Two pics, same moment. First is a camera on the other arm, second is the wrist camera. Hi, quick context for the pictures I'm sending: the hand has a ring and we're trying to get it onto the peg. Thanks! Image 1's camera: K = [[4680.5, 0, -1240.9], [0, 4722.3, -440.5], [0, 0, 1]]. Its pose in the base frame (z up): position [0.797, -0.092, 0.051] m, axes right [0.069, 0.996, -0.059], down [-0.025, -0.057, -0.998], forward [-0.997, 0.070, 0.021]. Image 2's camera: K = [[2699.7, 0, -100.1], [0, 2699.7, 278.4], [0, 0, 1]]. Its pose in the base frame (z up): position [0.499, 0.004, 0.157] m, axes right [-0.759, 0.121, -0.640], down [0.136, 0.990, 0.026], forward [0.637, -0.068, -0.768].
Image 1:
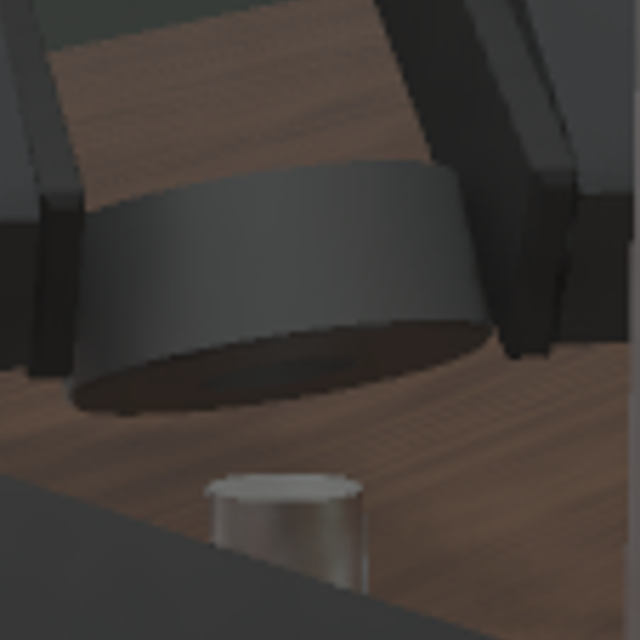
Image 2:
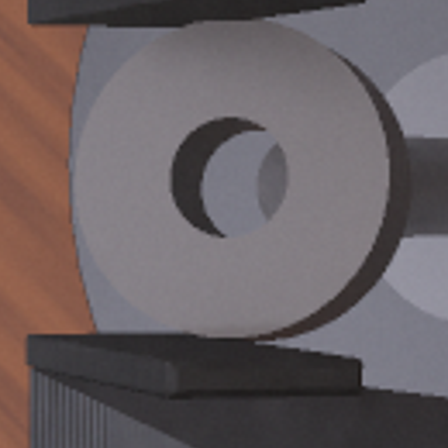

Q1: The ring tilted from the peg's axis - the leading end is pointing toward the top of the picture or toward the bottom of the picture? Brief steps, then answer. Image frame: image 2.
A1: Leading end at (258, 187)
10 mm back along its center line: (217, 173)
If it were straight, that would be at (166, 187)
The difference has a component of 14.2 px toward the top of the picture
At about 17.08 px/mm, that's 14.2 / 17.08 = 0.8 mm
Its back end leans asin(0.8 / 10) = 5° that way, so its leading end points toward the bottom of the picture
Answer: Down

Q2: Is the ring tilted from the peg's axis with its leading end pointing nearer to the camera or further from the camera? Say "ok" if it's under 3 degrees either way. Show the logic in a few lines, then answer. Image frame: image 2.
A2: If it were straight, the ring would be seen about 32° from end-on
It's seen about 14° from end-on
Its back end leans 32 - 14 = 18° nearer to the camera, so its leading end points further from the camera
Answer: Further
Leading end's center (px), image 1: (278, 373)
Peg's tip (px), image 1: (284, 487)
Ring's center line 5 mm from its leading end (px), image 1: (254, 264)
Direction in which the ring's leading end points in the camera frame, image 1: [0.11, 0.93, -0.35]
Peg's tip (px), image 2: (301, 186)
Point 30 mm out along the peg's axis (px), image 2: (13, 186)
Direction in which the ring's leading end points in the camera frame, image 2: [0.36, 0.05, 0.93]
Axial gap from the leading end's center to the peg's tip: 5.1 mm
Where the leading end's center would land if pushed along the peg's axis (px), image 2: (301, 187)
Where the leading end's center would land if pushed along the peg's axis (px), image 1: (286, 487)
